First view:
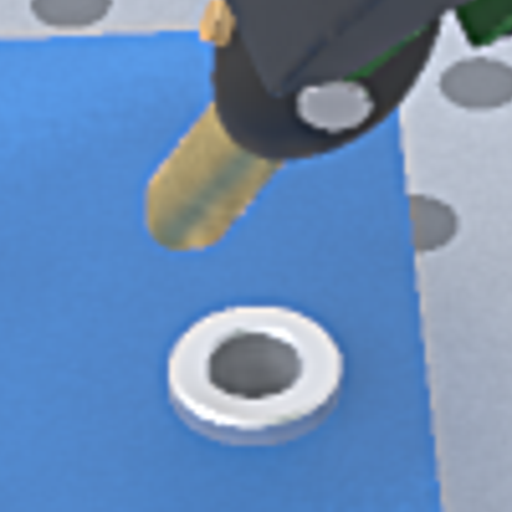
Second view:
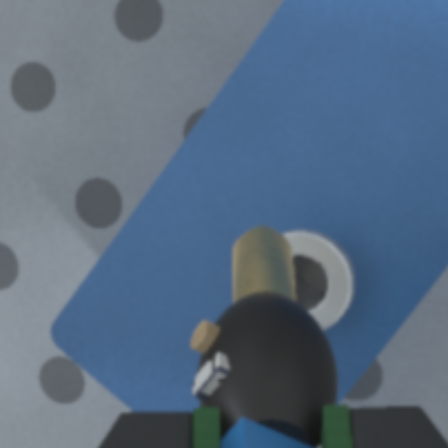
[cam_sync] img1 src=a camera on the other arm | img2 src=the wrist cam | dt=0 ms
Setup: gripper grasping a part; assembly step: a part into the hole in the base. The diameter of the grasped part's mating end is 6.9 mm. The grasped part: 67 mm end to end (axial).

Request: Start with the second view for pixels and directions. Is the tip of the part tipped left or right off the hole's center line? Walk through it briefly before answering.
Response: Tip at (261,239)
30 mm back along its center line: (268,410)
If it were straight, that would be at (177,282)
The difference has a component of 77.7 px right
At about 10.06 px/mm, that's 77.7 / 10.06 = 7.7 mm
Its back end leans asin(7.7 / 30) = 15° that way, so its tip points left
So: Left

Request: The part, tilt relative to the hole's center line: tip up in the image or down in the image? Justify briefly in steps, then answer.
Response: Tip at (261,239)
30 mm back along its center line: (268,410)
If it were straight, that would be at (177,282)
The difference has a component of 132.8 px down in the image
At about 9.98 px/mm, that's 132.8 / 9.98 = 13.3 mm
Its back end leans asin(13.3 / 30) = 26° that way, so its tip points up in the image
So: Up

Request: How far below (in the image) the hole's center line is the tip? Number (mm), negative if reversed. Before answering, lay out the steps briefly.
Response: Tip at (261,239), hole at (299,284)
Gap along the axis ≈ 10.1 mm
Pushed straight in, it lands at (283,228)
Its miss has a component of 55.4 px up in the image
Scale that way ≈ 7.76 px/mm
Offset = 55.4 / 7.76 = 7.1 mm
So: -7.1
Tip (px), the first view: (170,228)
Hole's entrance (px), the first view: (254,362)
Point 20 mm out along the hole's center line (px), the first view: (245,164)
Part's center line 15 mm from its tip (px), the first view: (259,118)
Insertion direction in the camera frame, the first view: [0.03, 0.67, 0.74]
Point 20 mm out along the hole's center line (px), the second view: (256,315)
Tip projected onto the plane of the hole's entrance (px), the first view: (176,325)

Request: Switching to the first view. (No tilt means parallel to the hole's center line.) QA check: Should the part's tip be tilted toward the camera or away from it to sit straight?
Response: The tip should be tilted 14° toward the camera.

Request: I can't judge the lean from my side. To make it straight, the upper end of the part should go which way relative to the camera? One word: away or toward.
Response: away
